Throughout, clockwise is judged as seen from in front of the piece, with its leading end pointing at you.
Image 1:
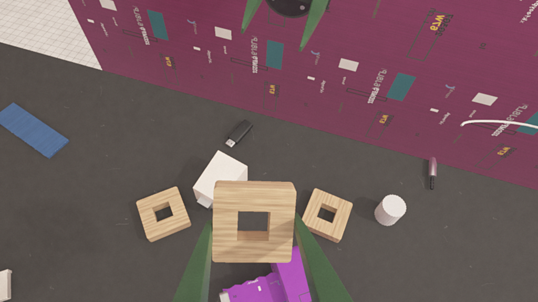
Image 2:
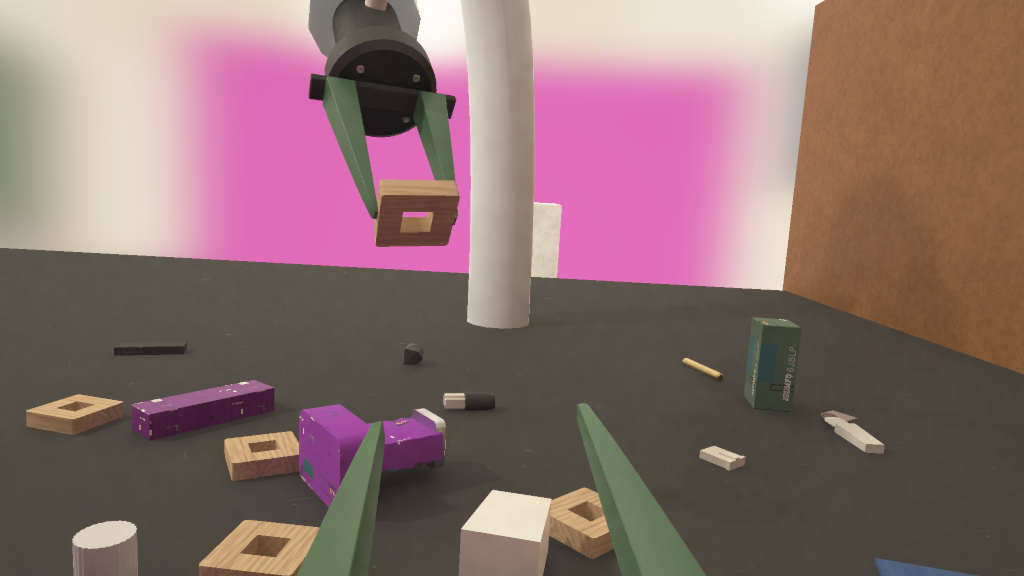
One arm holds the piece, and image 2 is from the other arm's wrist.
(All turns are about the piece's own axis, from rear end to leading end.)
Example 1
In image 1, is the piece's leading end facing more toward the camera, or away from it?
away
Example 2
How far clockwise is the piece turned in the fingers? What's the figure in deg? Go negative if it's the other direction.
-6.6
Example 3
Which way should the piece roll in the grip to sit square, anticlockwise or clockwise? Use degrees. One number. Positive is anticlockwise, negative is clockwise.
-6.6
